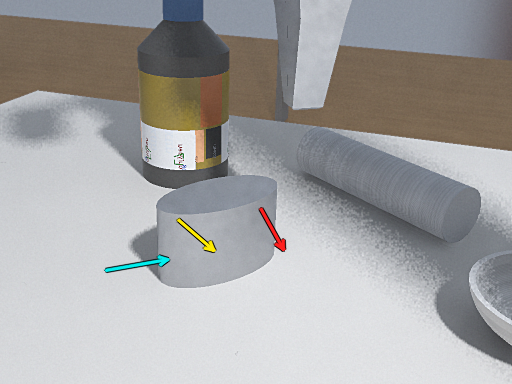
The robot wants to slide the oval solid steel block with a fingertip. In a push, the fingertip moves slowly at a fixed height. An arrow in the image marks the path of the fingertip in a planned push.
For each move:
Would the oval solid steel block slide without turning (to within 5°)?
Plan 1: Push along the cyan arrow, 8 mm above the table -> Yes
